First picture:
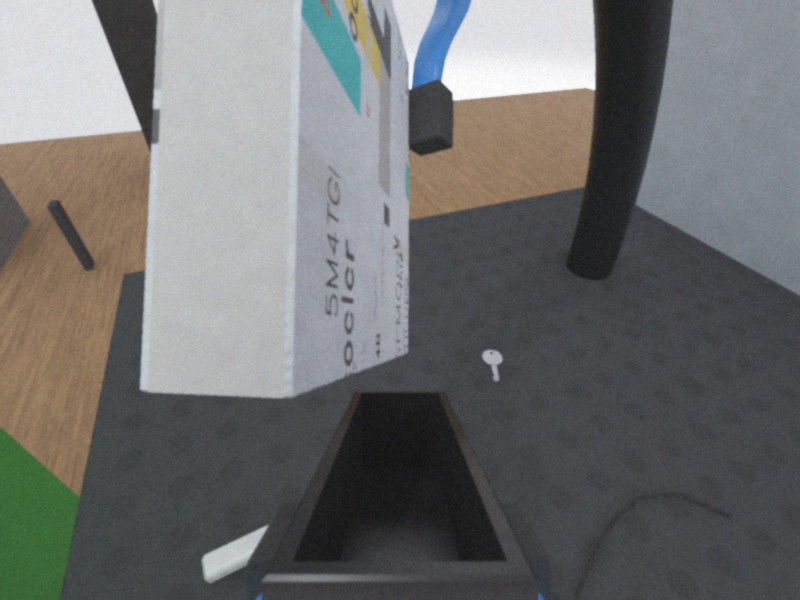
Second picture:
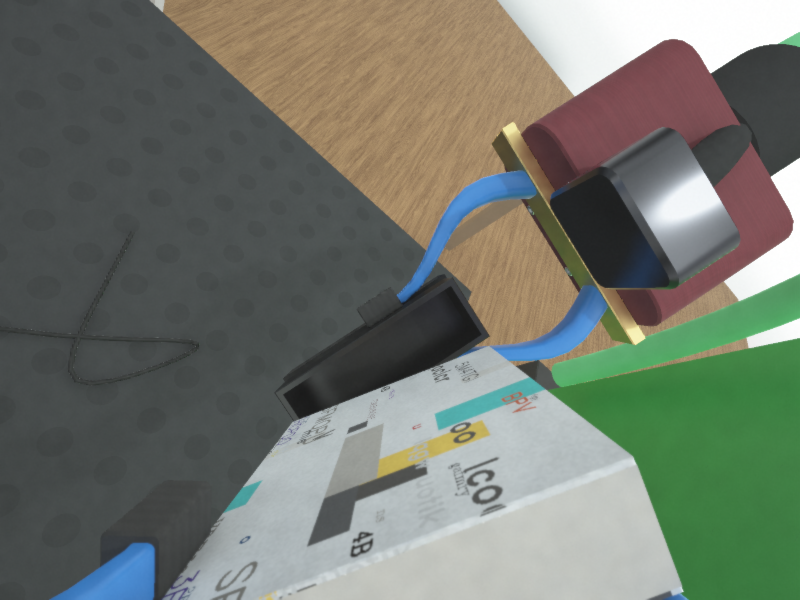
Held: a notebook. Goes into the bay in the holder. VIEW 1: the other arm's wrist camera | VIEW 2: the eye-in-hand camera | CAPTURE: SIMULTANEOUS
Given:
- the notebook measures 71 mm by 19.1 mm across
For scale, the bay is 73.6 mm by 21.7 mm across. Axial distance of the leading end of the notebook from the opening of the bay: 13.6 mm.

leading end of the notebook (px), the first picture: (329, 364)
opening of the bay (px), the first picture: (400, 437)
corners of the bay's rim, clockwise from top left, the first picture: (361, 393), (438, 393), (507, 561), (292, 561)
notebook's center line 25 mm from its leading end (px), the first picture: (331, 240)
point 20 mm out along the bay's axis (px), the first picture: (400, 333)
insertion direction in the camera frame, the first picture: [0.00, 1.00, 0.00]
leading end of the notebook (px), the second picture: (400, 409)
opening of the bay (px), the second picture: (383, 364)
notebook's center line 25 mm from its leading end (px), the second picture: (400, 439)
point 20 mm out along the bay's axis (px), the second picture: (384, 375)
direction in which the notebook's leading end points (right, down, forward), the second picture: [0.00, -0.05, 1.00]
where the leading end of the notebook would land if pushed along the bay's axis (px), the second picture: (398, 399)
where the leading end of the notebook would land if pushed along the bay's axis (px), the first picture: (329, 433)
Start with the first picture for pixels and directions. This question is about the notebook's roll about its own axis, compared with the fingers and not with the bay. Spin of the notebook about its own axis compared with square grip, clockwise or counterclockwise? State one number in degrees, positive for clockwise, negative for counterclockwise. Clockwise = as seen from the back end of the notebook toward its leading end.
-23
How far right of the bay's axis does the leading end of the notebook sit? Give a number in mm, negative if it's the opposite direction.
-13.8
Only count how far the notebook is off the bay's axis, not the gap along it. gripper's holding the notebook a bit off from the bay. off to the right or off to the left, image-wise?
to the left
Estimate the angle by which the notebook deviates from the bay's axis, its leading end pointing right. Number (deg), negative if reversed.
-1
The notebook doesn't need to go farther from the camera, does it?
No, it doesn't.
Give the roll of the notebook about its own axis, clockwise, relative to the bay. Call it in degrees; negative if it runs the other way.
+11
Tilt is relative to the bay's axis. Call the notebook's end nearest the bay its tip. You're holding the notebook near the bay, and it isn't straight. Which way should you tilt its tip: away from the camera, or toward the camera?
away
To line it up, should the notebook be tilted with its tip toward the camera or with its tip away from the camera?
Tilt it 3° with its tip away from the camera.
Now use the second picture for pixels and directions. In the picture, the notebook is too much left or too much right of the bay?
Too much right
